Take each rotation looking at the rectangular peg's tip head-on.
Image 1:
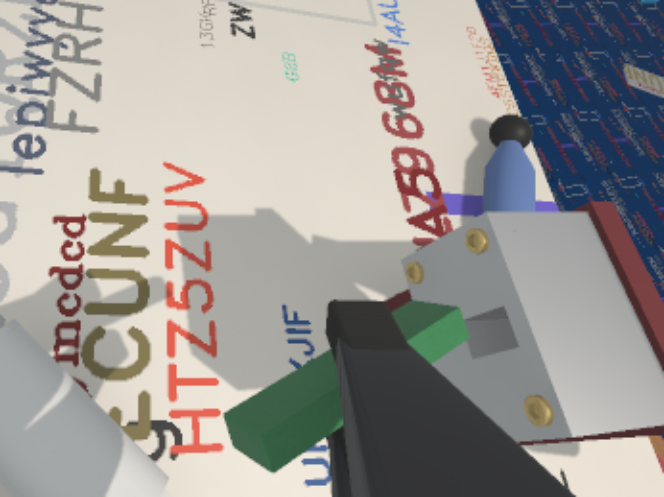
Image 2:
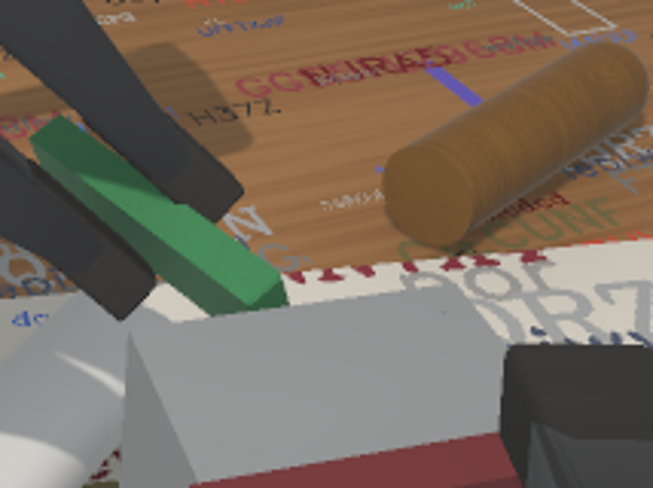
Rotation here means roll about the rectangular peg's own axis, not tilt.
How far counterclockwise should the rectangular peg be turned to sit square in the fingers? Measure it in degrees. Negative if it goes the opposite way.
22
